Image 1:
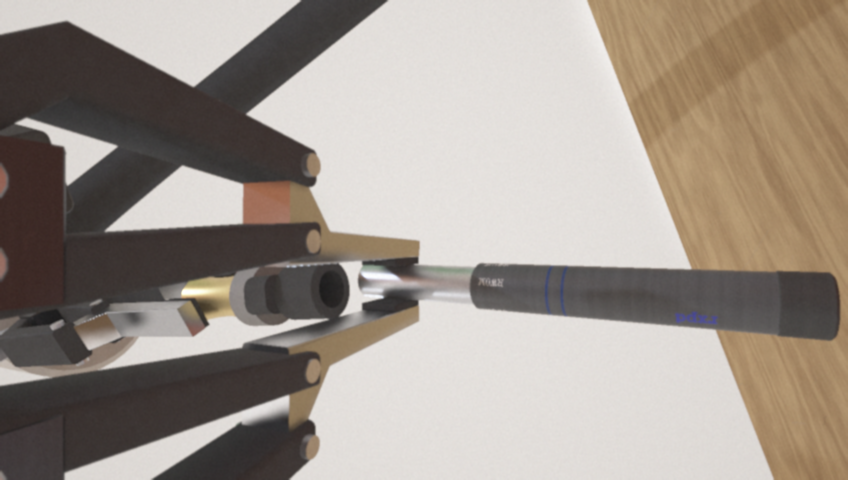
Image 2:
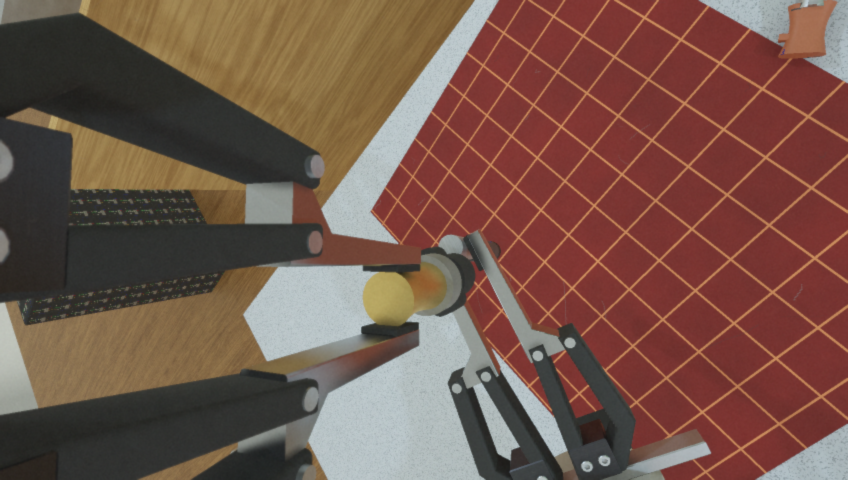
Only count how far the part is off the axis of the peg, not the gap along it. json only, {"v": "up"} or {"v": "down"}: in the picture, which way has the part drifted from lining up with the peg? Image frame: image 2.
{"v": "down"}
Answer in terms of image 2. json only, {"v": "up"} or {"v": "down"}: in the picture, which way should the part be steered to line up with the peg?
{"v": "up"}
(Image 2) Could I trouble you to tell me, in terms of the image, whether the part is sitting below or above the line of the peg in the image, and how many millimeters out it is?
Below, 12.0 mm
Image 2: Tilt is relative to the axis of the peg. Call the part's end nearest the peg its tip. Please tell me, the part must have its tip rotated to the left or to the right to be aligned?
To the left.
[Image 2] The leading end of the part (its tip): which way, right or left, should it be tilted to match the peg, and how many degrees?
Left, 4.9°
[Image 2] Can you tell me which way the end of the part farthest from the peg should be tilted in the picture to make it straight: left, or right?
Right
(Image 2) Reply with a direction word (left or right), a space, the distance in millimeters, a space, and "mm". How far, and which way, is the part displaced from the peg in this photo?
right 2.9 mm
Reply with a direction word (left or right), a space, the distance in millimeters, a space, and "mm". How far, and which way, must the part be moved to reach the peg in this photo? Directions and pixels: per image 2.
left 2.9 mm
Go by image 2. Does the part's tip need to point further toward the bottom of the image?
Yes
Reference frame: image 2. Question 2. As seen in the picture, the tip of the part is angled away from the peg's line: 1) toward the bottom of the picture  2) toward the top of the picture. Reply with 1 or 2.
2
